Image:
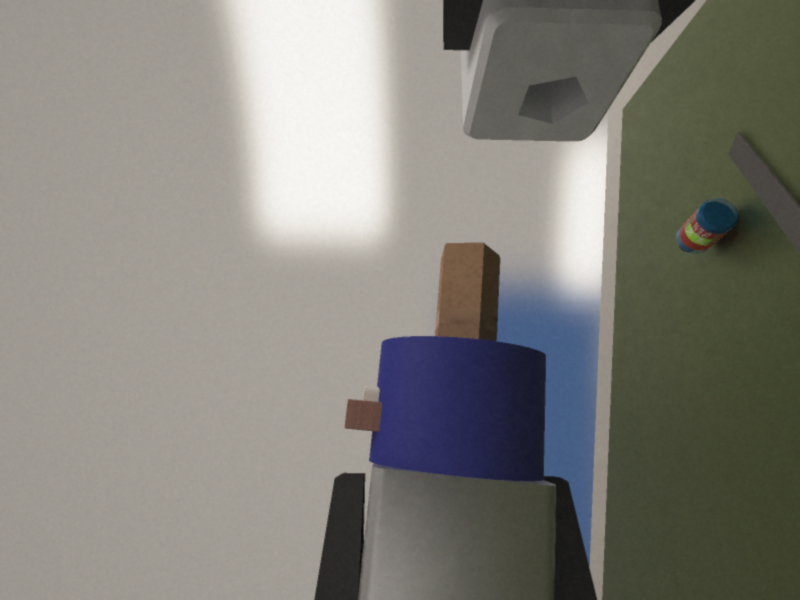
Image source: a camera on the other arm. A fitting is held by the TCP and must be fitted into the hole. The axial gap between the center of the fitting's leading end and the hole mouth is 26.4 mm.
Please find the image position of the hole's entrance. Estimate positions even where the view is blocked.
[552, 101]
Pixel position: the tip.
[468, 251]
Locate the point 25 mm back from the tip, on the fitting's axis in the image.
[461, 365]
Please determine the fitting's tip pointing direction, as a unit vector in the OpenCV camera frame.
[0.10, -0.96, 0.25]
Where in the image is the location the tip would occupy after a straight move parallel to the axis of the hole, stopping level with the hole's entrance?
[465, 148]
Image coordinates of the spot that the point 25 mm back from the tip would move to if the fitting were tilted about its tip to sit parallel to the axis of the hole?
[471, 365]
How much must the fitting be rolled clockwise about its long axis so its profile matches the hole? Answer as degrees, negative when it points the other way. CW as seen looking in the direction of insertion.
0.0
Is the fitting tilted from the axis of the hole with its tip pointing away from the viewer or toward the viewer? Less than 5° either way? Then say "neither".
neither
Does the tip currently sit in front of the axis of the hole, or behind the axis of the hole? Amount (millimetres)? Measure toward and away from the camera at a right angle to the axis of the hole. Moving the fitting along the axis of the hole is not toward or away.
12.1 mm behind
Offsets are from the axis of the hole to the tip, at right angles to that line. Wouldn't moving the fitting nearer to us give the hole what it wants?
Yes
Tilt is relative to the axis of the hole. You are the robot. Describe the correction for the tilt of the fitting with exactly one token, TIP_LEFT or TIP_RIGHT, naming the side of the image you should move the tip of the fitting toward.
TIP_LEFT
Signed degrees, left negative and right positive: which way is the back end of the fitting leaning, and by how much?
-5.1°
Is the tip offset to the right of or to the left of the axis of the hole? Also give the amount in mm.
18.9 mm left
